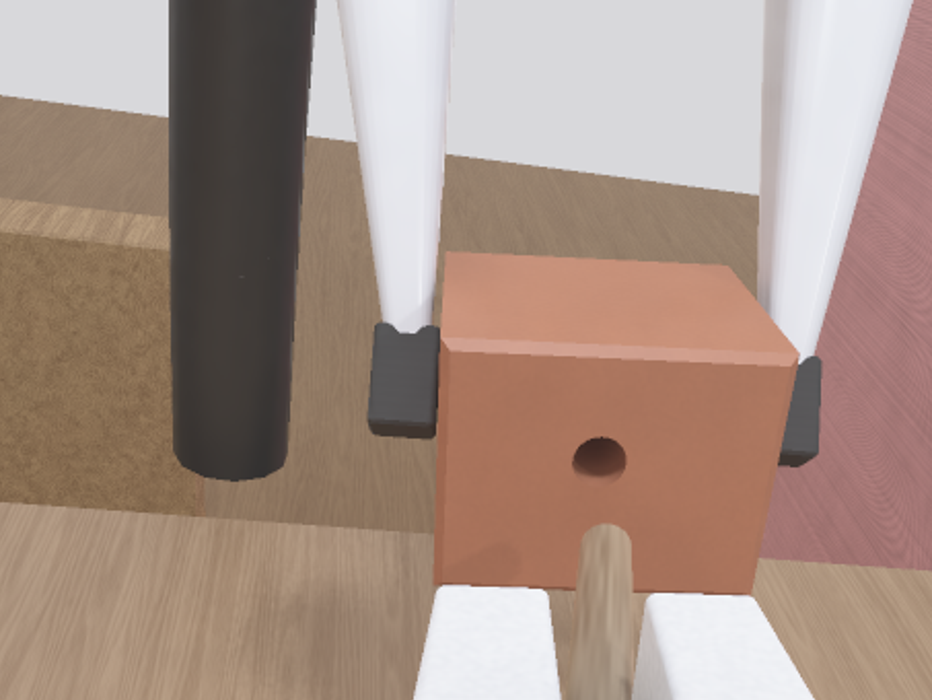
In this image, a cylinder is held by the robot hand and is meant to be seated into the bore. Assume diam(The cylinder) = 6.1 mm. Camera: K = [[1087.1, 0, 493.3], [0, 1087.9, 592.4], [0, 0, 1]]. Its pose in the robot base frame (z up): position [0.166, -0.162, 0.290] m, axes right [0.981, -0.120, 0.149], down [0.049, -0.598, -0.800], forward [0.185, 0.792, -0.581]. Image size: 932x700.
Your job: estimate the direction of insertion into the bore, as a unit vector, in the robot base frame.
[0.11, 0.99, -0.09]
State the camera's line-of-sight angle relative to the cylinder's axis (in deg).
22
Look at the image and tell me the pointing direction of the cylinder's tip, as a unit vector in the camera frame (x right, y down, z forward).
[0.11, -0.42, 0.90]
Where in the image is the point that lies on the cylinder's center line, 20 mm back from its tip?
[602, 620]
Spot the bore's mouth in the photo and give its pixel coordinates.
[599, 462]
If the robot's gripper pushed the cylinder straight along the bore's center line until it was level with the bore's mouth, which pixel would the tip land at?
[595, 501]
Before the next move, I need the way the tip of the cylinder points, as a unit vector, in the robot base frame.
[0.25, 0.95, -0.18]
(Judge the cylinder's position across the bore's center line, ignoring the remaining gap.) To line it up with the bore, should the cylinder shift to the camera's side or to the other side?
the camera's side
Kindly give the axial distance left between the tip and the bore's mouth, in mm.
12.1
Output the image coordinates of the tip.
[605, 546]
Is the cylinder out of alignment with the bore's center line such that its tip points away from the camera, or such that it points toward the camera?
away
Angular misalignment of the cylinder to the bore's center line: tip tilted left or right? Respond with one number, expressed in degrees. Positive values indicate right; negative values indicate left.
6
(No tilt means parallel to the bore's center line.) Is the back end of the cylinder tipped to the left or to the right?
left
